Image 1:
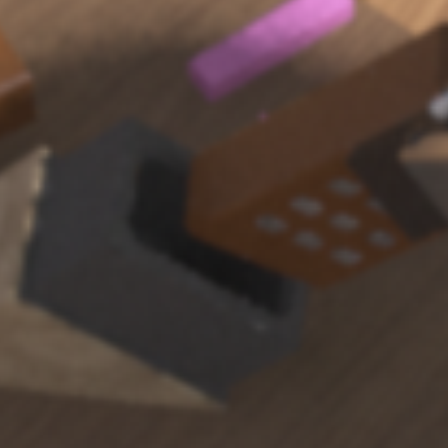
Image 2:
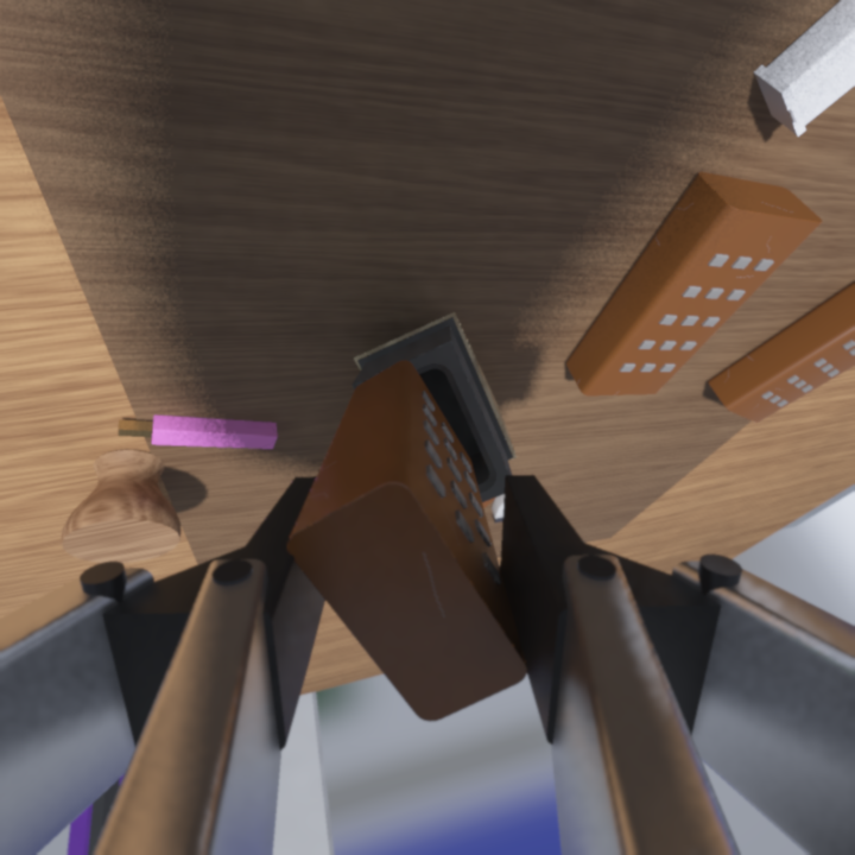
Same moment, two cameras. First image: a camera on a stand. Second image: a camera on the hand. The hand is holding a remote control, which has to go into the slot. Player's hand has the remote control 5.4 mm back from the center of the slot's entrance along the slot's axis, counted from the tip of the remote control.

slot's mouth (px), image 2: (437, 439)
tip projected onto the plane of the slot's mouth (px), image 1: (246, 230)
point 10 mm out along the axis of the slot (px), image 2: (436, 452)
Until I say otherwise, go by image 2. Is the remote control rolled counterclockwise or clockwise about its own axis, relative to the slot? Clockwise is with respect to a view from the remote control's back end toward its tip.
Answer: counterclockwise
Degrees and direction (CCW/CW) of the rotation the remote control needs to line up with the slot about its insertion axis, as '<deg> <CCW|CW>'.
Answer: 6 CW
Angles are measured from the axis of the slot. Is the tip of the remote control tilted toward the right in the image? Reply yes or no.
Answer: no
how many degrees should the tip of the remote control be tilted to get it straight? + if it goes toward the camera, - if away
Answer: +2°
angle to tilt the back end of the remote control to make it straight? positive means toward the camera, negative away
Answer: -2°
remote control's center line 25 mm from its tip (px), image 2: (414, 462)
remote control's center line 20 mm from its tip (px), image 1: (320, 192)
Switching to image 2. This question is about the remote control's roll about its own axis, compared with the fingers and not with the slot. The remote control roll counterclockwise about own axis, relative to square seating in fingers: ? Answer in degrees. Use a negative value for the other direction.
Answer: 30
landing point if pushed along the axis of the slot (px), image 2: (415, 423)
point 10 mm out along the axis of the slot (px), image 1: (245, 214)
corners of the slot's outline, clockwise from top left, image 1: (147, 147), (296, 230), (283, 314), (132, 232)
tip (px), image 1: (261, 221)
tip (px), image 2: (414, 429)
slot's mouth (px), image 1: (216, 231)
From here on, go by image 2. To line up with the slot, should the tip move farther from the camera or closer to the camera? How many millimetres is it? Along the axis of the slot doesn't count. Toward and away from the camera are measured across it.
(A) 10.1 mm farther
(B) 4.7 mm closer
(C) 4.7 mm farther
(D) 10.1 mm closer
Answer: C
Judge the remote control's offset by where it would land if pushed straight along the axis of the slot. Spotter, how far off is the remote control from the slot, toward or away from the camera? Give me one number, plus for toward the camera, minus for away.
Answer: +4.7 mm
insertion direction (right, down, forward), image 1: [-0.63, 0.44, 0.64]
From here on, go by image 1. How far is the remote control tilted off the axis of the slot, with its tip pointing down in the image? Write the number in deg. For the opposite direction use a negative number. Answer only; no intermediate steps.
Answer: -2
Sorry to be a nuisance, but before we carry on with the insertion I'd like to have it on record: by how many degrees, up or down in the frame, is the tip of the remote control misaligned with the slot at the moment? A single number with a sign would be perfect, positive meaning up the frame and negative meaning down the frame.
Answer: +2°
